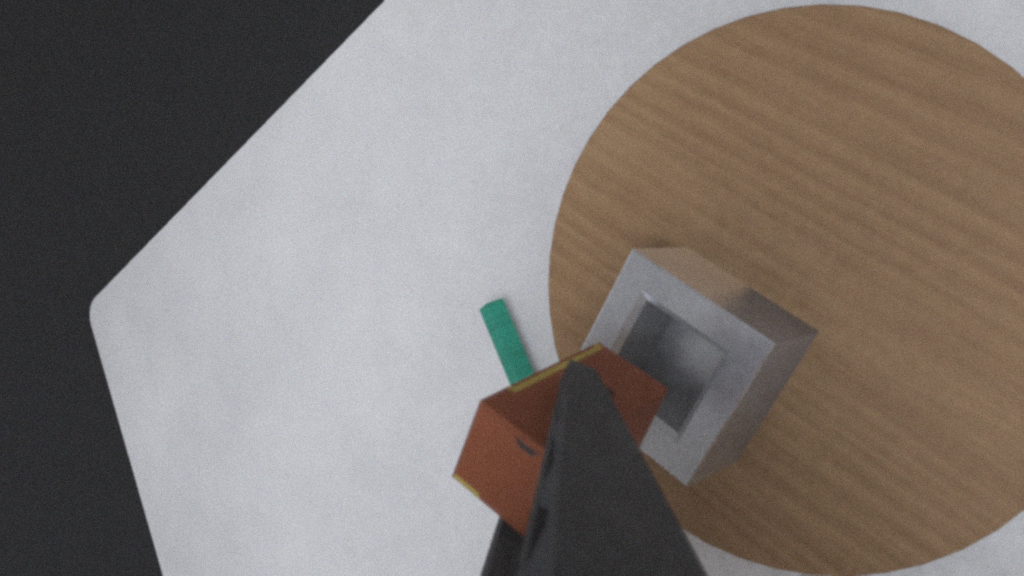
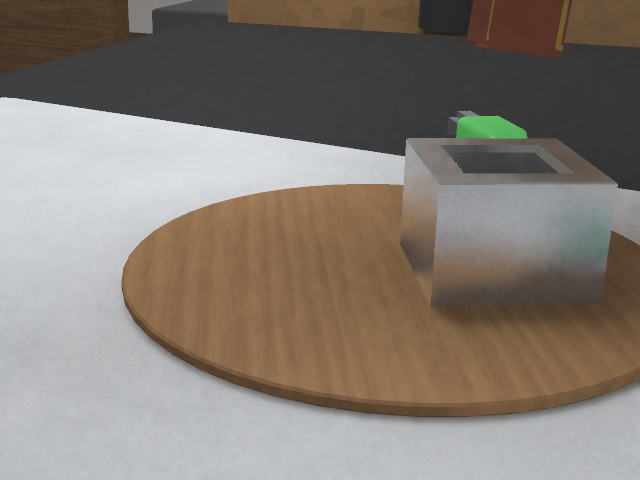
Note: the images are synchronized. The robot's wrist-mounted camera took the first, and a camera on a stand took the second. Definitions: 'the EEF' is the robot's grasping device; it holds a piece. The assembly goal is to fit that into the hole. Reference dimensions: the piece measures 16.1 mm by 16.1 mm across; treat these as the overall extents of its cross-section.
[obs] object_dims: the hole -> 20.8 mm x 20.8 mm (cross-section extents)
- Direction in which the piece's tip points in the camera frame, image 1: [0.59, -0.20, 0.79]
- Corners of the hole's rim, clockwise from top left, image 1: (643, 299), (721, 354), (674, 434), (602, 377)
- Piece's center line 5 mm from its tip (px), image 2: (516, 27)
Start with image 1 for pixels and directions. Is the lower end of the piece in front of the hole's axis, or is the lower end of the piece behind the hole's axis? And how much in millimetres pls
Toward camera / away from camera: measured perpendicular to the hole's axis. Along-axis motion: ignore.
In front, 2.3 mm
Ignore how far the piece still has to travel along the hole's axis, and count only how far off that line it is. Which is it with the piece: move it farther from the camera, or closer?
Move it farther from the camera, 2.3 mm.
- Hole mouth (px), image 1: (659, 366)
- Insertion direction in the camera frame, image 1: [0.61, -0.05, 0.79]
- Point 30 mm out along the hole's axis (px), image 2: (517, 19)
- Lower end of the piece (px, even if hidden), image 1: (619, 397)
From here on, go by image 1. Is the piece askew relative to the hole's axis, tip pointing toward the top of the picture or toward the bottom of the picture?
Up
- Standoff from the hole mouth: 22.7 mm
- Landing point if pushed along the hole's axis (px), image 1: (673, 381)
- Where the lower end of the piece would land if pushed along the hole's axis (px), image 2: (501, 153)
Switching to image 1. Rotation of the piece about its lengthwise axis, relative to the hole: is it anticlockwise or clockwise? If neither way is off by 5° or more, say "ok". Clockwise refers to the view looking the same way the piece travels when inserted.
ok
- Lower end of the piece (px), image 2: (511, 51)
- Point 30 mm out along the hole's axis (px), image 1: (583, 386)
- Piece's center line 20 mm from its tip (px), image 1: (563, 432)
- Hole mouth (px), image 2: (504, 158)
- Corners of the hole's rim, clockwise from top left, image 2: (447, 146), (535, 146), (565, 171), (469, 171)
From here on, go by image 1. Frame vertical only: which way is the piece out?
Toward the bottom
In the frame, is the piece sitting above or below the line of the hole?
Below
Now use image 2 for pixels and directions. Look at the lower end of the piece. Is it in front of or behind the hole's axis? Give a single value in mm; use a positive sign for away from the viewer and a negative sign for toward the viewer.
4.4
